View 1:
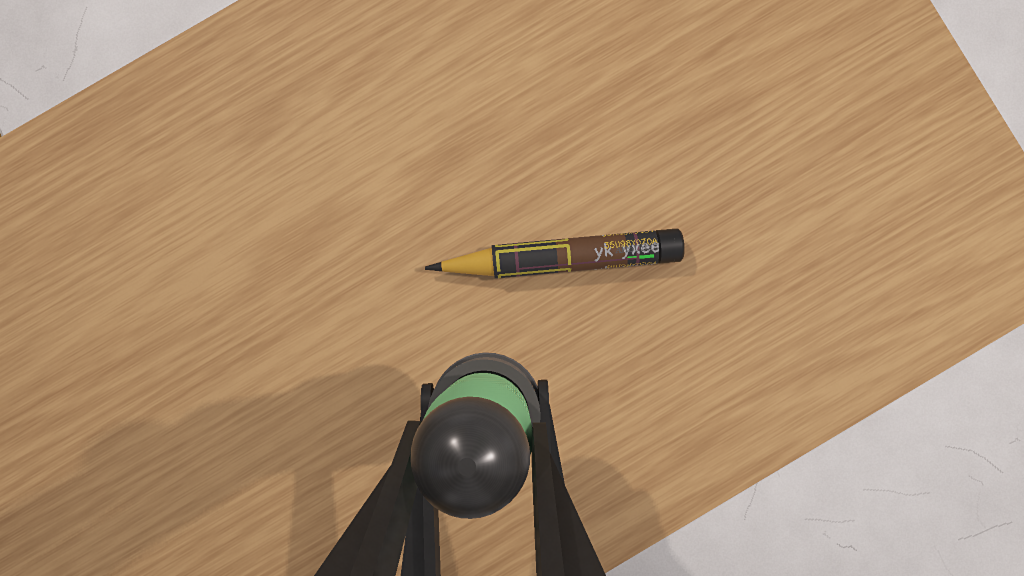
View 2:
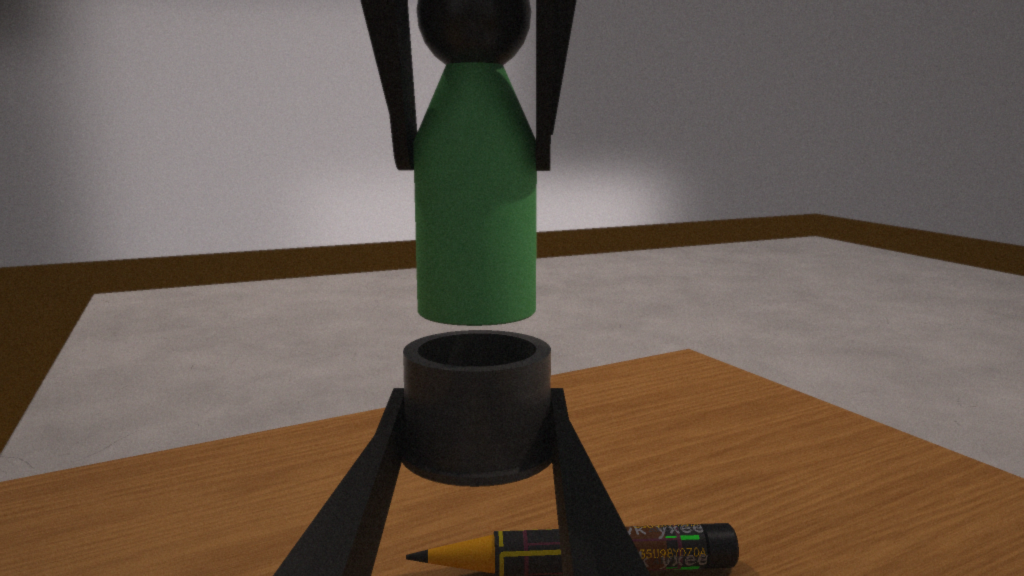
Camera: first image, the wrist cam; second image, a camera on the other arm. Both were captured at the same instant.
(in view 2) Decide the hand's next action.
It's lined up and straight, so slide it straight in.
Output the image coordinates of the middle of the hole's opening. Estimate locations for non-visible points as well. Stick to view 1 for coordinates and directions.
[483, 416]
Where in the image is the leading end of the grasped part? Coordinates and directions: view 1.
[482, 419]
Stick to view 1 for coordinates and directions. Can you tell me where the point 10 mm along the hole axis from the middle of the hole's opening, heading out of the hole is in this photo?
[482, 420]
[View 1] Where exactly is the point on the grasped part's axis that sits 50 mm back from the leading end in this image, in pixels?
[474, 445]
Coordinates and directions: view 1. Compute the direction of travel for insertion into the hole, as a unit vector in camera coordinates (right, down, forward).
[0.00, 0.06, 1.00]
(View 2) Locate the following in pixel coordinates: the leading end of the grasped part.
[476, 311]
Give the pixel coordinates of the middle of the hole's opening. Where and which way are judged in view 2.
[477, 348]
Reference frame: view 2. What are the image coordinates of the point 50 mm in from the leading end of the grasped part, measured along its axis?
[474, 90]
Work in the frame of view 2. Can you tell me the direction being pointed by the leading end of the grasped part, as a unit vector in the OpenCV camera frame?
[0.00, 0.98, 0.20]
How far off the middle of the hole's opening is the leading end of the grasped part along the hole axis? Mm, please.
9 mm
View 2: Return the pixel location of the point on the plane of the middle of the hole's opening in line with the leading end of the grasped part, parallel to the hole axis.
[477, 348]
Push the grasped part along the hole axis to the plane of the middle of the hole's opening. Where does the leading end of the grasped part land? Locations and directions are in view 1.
[483, 416]
